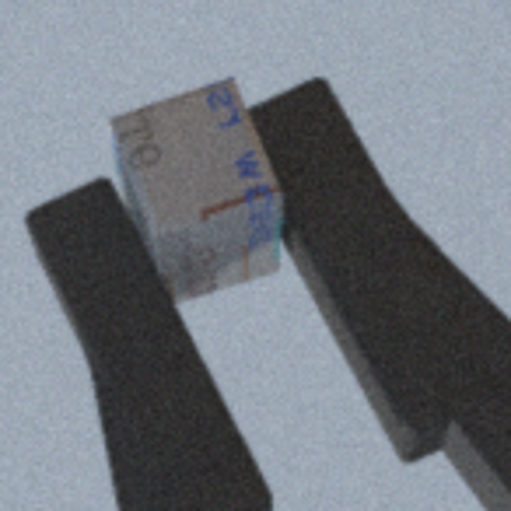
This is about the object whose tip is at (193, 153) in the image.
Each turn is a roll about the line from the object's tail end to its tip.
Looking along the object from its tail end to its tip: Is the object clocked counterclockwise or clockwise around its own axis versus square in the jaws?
counterclockwise
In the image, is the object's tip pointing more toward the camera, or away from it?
toward
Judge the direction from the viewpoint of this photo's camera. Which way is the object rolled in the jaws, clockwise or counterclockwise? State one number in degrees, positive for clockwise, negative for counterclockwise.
6
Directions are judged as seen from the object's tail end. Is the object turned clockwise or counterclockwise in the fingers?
counterclockwise
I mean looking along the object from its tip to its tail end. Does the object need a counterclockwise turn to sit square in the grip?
yes
